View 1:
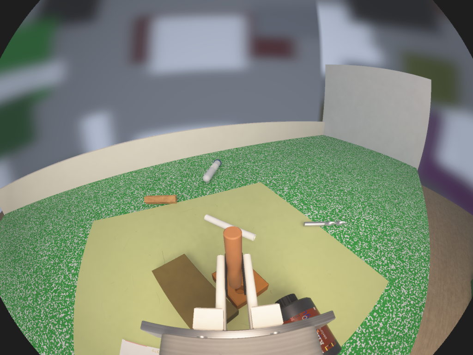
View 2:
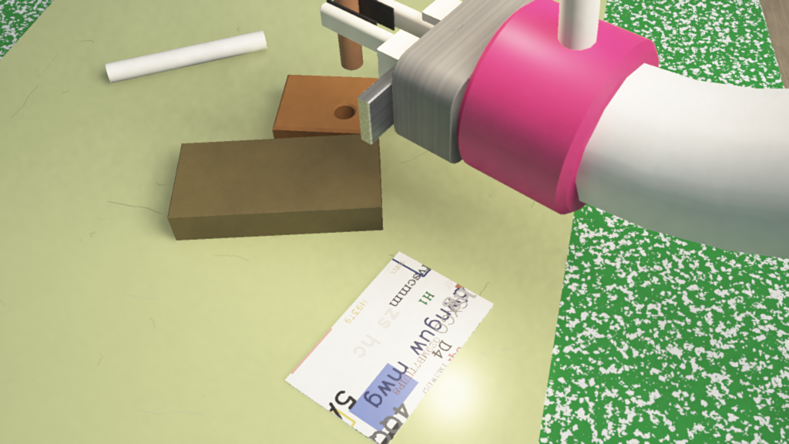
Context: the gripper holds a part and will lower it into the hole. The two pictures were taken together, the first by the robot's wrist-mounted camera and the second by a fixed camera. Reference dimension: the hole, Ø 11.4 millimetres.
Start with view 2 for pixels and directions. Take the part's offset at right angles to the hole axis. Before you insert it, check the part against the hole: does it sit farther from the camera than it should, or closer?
Closer

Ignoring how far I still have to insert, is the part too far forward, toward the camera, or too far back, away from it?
It's too far forward.

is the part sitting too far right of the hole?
yes
